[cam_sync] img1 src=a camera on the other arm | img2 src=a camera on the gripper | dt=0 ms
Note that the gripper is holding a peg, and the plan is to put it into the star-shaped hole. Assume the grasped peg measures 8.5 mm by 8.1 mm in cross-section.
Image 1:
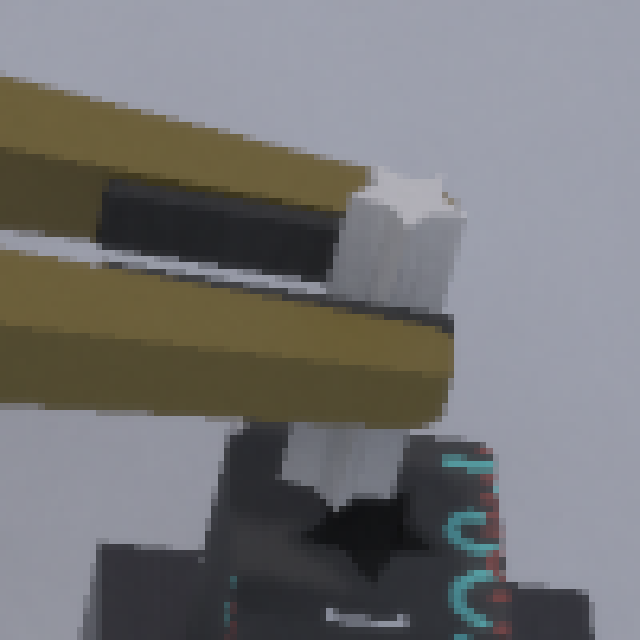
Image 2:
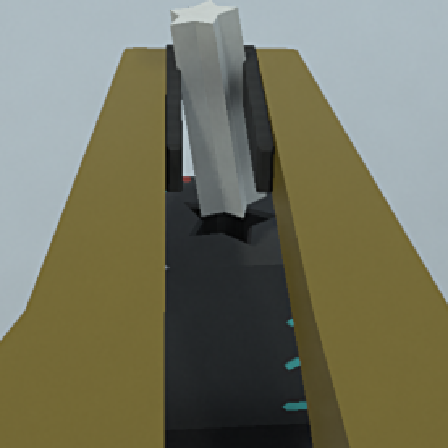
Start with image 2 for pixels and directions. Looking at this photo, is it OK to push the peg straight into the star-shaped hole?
Not yet. Swing the peg's back end 9 deg right, pivoting on its lower end. Twist it 4 deg counterclockwise, as seen from its back end. Move the peg 3 mm away from the camera. Then slide it straight in.
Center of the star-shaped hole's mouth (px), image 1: (367,525)
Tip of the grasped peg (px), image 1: (335,477)
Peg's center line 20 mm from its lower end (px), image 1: (394,249)
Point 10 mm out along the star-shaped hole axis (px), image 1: (392,427)
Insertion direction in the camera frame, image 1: [-0.18, 0.72, 0.68]
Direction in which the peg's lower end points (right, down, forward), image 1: [-0.21, 0.81, 0.55]
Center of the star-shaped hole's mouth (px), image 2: (227,217)
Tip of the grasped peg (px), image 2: (229,201)
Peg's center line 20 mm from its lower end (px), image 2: (206,49)
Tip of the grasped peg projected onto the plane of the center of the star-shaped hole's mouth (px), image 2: (229,232)
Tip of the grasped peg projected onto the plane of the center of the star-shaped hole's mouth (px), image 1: (324,518)
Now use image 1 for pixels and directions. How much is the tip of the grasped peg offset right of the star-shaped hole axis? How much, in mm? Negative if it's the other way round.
-3
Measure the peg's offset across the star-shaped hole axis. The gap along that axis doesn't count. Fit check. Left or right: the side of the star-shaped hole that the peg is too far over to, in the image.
Left
